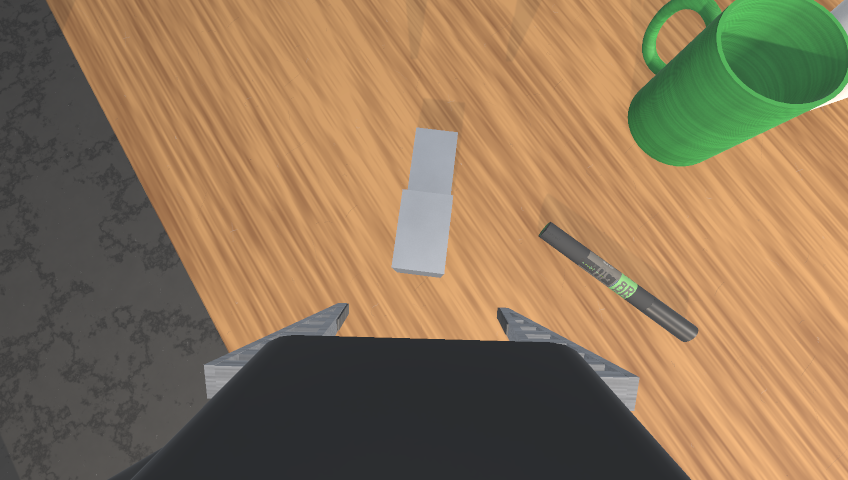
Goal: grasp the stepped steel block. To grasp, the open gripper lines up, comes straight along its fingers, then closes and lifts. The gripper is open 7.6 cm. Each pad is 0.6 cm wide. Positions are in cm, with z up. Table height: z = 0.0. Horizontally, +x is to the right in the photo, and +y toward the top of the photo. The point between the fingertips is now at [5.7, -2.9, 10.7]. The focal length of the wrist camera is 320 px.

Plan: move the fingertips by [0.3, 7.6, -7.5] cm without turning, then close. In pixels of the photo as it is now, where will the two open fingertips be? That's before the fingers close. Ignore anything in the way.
[378, 205] and [475, 208]

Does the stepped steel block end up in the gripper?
Yes.

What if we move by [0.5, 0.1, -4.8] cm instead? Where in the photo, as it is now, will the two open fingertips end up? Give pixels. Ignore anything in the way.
[373, 303] and [488, 306]

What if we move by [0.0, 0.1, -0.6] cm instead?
[351, 306] and [494, 310]

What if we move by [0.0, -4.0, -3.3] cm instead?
[359, 373] and [486, 377]

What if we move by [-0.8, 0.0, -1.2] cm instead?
[340, 307] and [478, 311]

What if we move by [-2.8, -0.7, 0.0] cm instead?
[293, 321] and [442, 326]

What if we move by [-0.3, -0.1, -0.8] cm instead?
[346, 310] and [488, 314]

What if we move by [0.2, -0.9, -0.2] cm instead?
[352, 325] and [499, 329]

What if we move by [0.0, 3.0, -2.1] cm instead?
[359, 255] and [486, 259]
